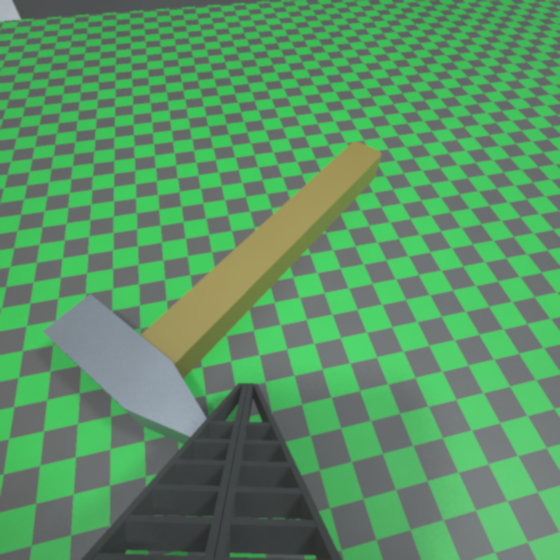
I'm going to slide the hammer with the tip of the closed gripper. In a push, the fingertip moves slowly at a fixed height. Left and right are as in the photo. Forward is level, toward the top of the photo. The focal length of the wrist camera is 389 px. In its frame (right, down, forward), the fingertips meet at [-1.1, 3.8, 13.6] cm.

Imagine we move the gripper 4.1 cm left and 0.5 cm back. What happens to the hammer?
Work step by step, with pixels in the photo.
The push goes from [247, 390] to [127, 403].
In the photo, it goes mostly left.
The center of mass is at [153, 353].
The push's line passes below the center of mass.
Pushing left, below the center of mass, turns it clockwise.
Answer: It slides, and turns clockwise by about 40° (seen from above).

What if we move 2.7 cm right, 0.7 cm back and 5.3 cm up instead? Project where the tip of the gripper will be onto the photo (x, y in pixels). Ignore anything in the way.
[355, 342]

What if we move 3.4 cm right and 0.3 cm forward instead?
[342, 383]
